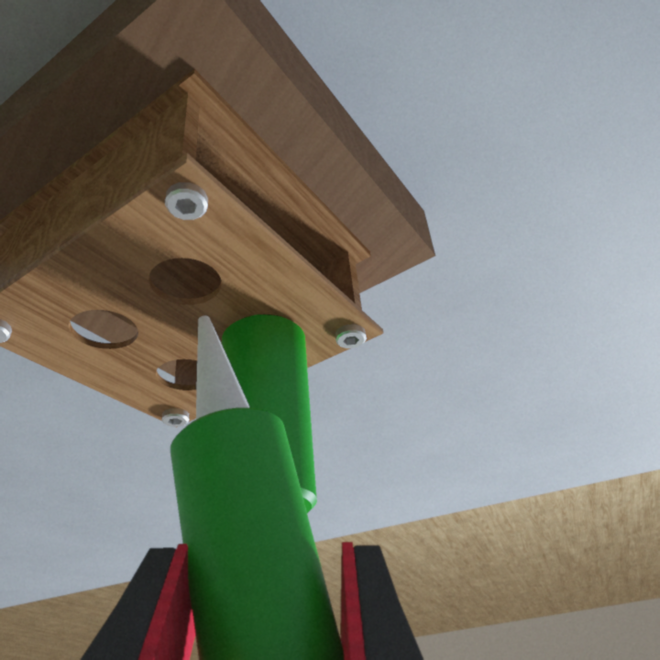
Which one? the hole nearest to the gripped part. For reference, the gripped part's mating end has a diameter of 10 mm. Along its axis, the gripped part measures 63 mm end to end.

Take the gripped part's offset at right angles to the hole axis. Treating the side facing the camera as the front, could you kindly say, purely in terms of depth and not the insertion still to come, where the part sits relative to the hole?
In front of it
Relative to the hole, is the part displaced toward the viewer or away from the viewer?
Toward the viewer
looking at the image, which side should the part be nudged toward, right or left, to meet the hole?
left
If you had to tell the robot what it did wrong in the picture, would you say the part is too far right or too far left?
I'd say it's too far right.
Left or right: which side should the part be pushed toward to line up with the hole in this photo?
left
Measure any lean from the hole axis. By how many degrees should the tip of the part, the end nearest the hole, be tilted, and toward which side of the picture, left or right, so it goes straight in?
11° to the right
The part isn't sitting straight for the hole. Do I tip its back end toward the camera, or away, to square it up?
Away
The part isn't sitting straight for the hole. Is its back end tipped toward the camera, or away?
Toward
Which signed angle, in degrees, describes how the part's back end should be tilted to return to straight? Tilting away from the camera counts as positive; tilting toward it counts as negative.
+2°
